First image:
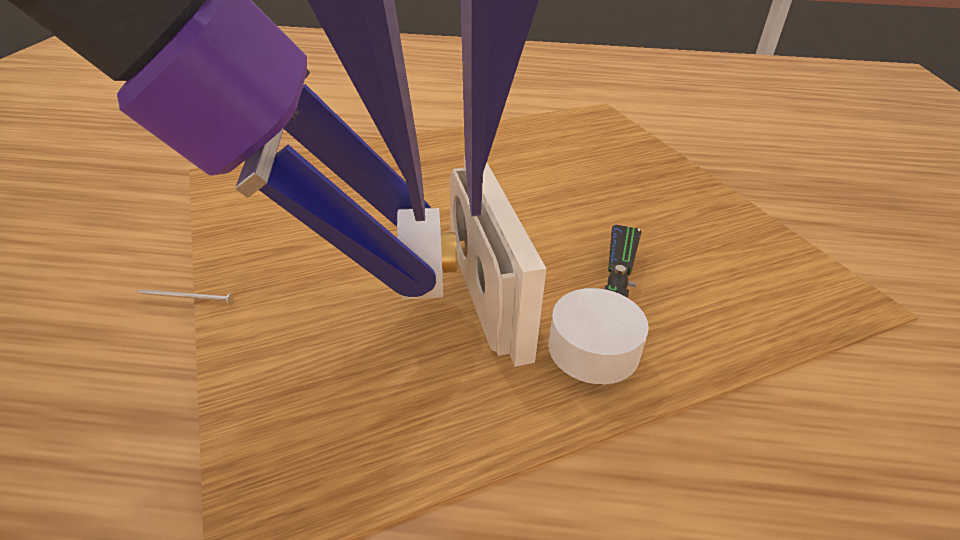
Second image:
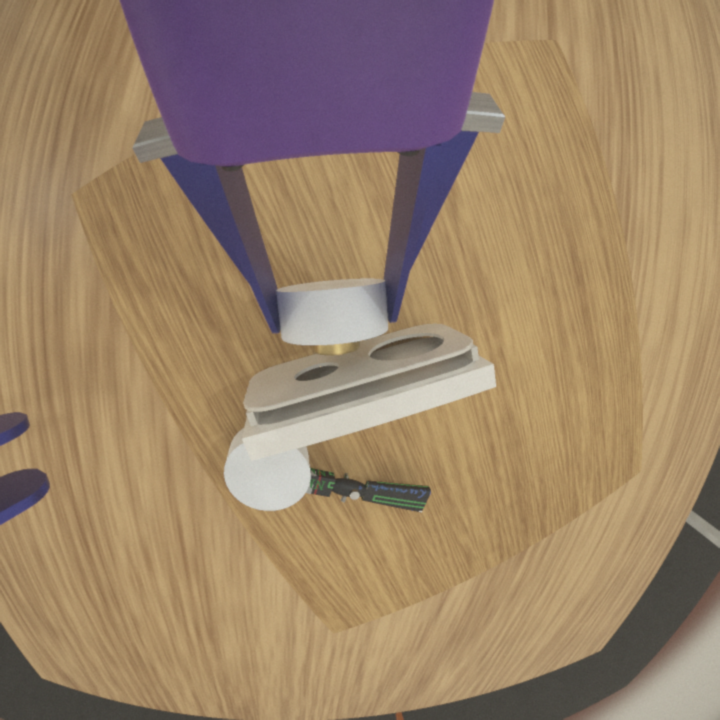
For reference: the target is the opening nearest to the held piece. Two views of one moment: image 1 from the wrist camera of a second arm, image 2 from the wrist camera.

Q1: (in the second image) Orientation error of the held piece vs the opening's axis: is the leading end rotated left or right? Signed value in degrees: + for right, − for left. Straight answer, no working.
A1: -9.3
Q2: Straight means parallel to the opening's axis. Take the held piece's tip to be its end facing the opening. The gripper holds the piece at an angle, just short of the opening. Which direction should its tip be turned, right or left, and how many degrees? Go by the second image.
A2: Right, 9.3 degrees
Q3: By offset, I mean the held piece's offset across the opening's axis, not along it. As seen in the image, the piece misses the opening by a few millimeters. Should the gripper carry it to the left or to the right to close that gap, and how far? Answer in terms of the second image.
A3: To the left, 11.5 mm
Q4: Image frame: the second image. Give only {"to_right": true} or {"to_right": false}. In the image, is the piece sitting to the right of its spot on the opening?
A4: {"to_right": true}
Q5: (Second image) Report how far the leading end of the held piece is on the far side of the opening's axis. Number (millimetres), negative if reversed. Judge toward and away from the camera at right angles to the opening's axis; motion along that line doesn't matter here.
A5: -8.1
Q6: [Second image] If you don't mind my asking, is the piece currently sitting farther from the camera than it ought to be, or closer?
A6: closer
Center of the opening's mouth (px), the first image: [479, 275]
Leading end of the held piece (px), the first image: [455, 252]
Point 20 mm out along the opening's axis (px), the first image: [442, 280]
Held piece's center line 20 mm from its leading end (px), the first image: [417, 253]
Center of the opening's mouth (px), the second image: [316, 371]
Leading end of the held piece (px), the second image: [336, 349]
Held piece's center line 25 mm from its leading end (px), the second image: [331, 293]
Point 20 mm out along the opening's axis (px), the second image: [304, 331]
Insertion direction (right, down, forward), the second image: [0.23, 0.92, 0.30]
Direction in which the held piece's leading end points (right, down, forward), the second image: [0.07, 0.96, 0.28]
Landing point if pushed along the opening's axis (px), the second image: [341, 369]
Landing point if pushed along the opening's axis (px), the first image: [474, 249]
